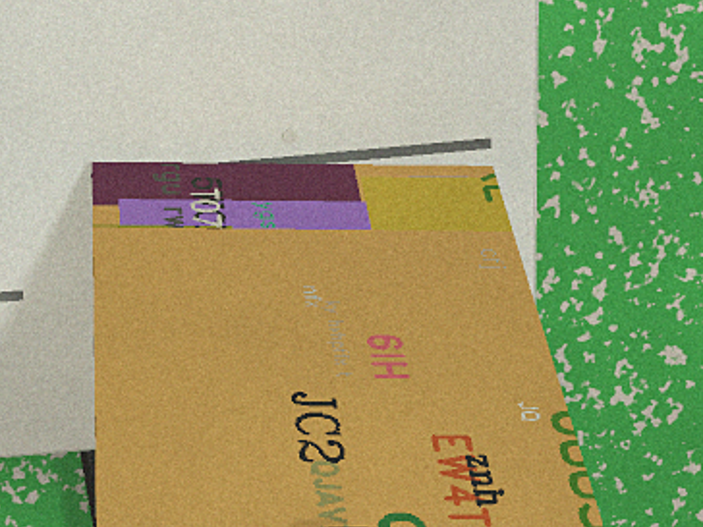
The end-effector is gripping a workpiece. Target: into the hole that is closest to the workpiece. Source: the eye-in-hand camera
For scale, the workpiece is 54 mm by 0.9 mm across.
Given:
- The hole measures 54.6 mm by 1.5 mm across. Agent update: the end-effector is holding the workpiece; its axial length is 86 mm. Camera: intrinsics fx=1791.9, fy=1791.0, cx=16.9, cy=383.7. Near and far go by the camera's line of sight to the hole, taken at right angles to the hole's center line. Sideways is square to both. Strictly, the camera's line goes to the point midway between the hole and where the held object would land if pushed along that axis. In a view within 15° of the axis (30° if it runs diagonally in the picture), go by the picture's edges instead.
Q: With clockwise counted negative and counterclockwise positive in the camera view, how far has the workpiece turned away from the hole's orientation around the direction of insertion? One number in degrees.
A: -5°

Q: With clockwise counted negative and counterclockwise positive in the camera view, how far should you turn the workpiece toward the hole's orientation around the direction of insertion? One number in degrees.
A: +5°
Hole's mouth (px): (290, 161)
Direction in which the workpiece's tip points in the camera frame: [0.02, -0.66, 0.75]
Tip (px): (291, 165)
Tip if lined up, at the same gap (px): (293, 165)
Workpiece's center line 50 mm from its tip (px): (330, 414)
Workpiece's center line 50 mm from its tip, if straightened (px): (356, 274)
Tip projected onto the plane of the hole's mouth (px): (289, 161)

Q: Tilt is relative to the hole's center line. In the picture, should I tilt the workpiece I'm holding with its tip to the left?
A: Yes

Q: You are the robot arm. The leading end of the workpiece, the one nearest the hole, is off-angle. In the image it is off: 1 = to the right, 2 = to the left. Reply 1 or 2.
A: 1

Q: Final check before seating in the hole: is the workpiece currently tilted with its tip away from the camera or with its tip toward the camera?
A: It is tilted with its tip 17° toward the camera.

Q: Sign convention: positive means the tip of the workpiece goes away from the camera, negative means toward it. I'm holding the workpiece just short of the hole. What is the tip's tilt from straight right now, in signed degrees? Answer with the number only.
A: -17
